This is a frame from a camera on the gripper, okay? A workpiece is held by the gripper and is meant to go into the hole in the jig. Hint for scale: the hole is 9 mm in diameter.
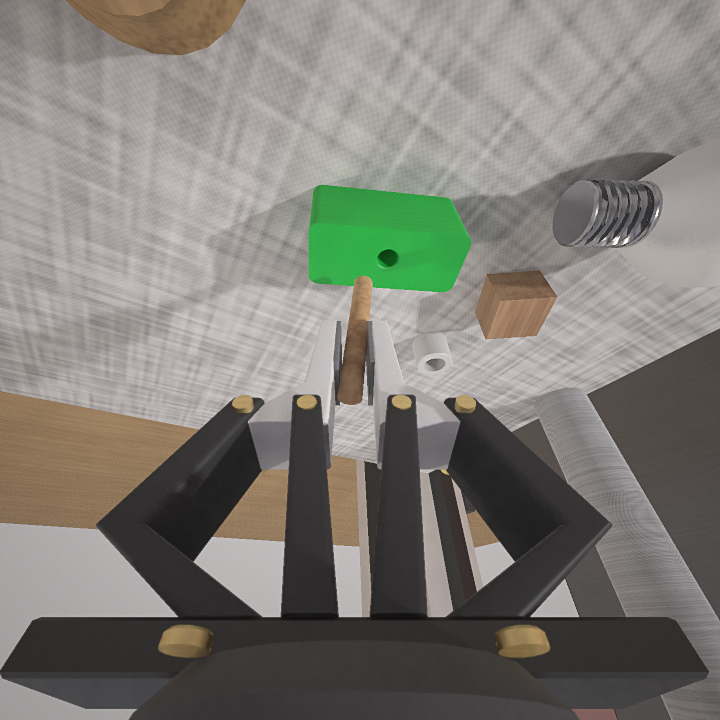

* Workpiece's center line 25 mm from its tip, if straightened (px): (366, 325)
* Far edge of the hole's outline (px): (388, 268)
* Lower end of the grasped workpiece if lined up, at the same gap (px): (390, 273)
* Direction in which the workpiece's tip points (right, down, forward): [0.09, -0.75, 0.65]
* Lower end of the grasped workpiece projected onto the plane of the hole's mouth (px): (362, 269)

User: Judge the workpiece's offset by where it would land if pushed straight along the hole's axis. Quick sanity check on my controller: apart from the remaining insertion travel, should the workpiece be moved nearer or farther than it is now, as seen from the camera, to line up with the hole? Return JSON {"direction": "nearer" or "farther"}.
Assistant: {"direction": "nearer"}

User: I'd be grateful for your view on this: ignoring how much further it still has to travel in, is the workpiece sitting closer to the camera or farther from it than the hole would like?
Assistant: farther
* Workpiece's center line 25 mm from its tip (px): (358, 324)

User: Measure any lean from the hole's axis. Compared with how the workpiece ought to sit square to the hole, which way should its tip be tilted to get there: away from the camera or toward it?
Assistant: Toward it

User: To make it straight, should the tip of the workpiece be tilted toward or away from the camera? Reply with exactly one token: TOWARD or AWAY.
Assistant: TOWARD
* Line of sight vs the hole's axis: 34.8 deg

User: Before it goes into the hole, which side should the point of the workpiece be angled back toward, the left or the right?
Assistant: It should be angled back toward the left.

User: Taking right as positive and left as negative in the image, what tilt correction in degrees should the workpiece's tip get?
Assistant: -6.9°
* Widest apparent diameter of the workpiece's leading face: 18 px
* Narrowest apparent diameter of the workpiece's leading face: 15 px
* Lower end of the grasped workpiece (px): (363, 283)
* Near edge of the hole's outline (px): (386, 250)

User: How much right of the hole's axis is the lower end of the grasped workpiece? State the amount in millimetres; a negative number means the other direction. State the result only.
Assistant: -12

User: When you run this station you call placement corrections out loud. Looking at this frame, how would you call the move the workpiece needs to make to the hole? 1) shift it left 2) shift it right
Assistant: 2
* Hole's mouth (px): (387, 259)
